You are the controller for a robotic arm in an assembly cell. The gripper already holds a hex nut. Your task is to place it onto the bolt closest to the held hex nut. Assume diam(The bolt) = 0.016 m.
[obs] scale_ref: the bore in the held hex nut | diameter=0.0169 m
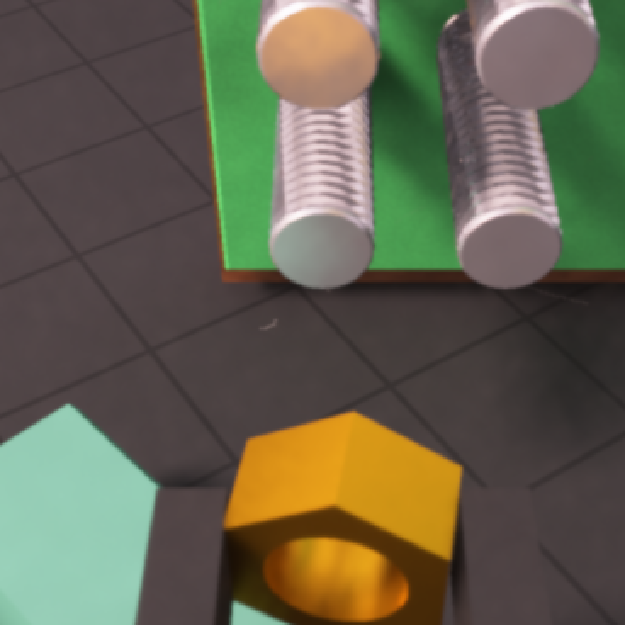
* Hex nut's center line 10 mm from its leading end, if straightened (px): [354, 556]
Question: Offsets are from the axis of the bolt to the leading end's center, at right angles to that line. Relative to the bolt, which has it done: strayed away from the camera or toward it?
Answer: away
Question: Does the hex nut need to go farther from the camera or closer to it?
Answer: Closer to the camera, by 1.4 mm.
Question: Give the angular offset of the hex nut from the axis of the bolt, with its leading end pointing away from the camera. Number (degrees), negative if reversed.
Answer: -0.1
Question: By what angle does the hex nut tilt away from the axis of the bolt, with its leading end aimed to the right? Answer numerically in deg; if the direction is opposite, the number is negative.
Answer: 9.4
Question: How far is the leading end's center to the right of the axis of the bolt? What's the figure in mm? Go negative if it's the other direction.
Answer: 4.4
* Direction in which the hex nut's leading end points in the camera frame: [0.16, -0.74, 0.65]
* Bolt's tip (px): [322, 251]
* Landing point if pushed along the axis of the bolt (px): [351, 259]
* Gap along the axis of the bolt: 42.7 mm
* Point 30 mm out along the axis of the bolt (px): [319, 404]
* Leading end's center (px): [353, 489]
